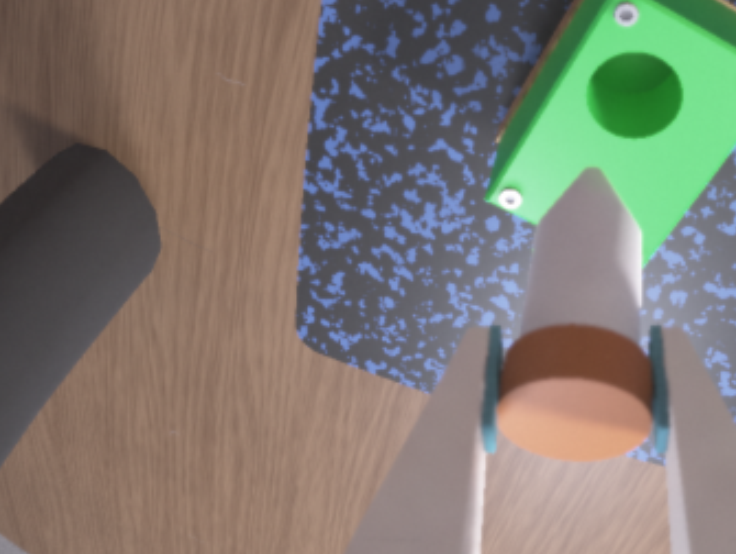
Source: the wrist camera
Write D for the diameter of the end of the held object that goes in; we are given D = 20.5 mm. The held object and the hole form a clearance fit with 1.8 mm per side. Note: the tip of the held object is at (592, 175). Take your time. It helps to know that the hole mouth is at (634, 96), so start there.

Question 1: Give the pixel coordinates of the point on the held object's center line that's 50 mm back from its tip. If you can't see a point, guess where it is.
(577, 372)

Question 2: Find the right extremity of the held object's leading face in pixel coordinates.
(605, 175)

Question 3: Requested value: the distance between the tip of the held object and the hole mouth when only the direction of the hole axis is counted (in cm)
3.8 cm

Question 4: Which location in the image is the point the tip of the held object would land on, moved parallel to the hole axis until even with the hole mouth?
(597, 94)

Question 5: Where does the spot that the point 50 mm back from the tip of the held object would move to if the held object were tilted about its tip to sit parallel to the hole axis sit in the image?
(582, 338)

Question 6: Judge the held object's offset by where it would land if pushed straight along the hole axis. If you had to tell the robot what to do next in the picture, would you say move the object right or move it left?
I'd say move it right.

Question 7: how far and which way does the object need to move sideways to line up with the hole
9 mm right

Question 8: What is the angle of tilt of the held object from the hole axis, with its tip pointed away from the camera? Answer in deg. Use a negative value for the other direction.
-10

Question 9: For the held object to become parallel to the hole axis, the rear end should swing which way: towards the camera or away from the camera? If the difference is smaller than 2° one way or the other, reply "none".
Towards

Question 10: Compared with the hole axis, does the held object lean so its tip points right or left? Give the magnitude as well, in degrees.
Right, 1°

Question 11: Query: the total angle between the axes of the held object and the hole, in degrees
10°
